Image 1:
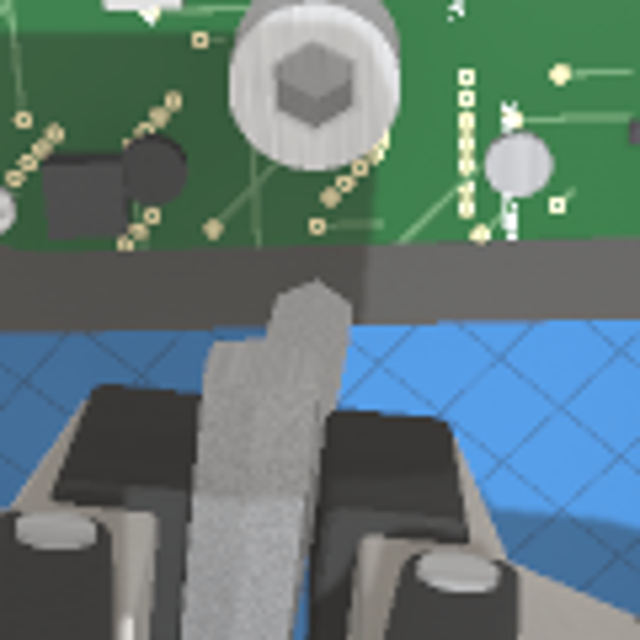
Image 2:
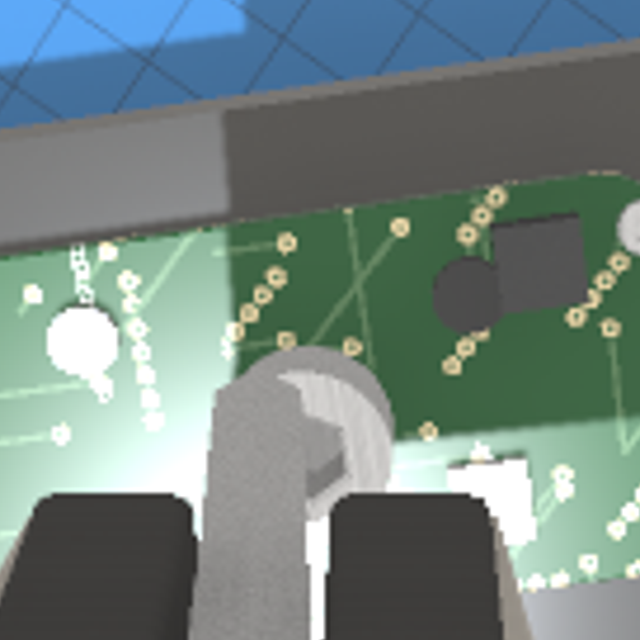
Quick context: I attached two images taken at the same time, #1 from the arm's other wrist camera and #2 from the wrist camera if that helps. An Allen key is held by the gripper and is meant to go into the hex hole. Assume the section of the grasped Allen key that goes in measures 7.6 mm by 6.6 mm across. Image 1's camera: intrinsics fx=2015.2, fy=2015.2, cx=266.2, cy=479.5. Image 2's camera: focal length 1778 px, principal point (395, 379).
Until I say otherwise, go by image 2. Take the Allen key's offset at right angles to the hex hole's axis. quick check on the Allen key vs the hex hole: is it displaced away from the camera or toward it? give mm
toward the camera, 11 mm

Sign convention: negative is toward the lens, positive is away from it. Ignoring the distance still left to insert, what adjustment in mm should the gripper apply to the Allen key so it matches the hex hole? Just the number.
11

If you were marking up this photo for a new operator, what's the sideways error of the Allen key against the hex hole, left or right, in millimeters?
Left, 4 mm

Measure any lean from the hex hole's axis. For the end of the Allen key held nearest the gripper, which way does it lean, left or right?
right

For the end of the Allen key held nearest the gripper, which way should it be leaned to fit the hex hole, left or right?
left

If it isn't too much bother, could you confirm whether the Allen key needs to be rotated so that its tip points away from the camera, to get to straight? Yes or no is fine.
Yes

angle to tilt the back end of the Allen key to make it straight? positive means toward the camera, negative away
+2°

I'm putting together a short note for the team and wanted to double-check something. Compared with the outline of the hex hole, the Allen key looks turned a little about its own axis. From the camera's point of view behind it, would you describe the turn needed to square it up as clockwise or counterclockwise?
Counterclockwise
